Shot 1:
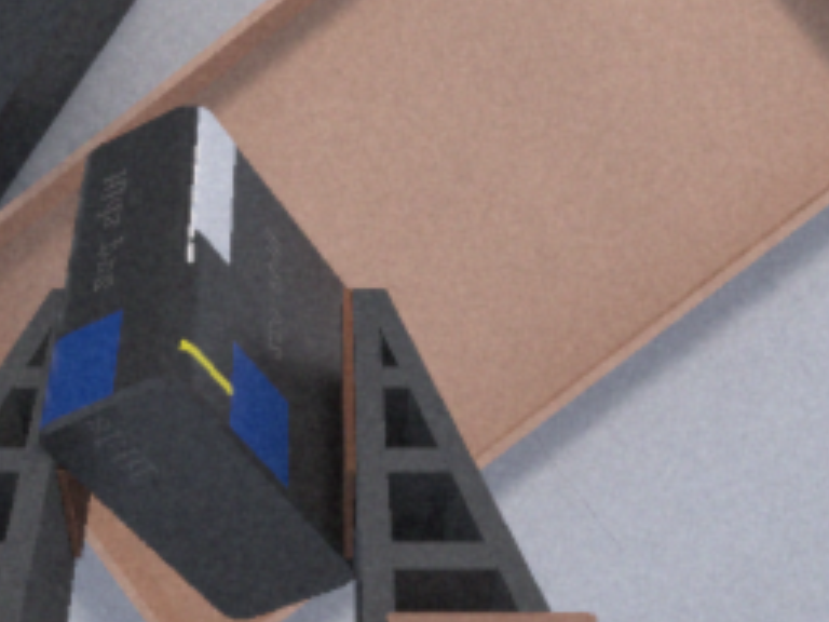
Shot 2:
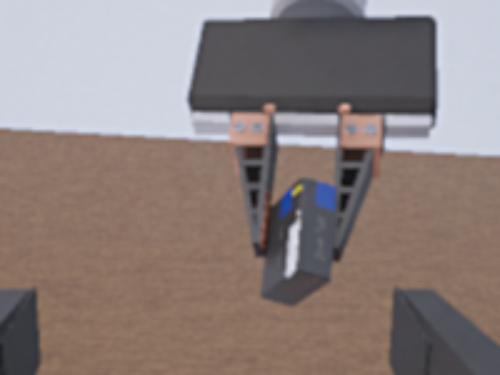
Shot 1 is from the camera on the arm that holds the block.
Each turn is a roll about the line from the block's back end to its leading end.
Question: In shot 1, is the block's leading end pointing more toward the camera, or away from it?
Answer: Away
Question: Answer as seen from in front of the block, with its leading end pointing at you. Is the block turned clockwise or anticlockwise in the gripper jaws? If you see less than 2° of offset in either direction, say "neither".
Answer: Clockwise
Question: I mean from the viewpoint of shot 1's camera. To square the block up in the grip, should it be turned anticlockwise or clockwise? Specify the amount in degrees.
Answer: Clockwise, 30.3°
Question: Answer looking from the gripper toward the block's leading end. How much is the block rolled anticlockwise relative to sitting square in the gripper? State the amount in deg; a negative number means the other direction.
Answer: 30.3
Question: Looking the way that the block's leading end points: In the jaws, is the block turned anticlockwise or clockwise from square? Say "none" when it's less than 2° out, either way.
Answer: Anticlockwise
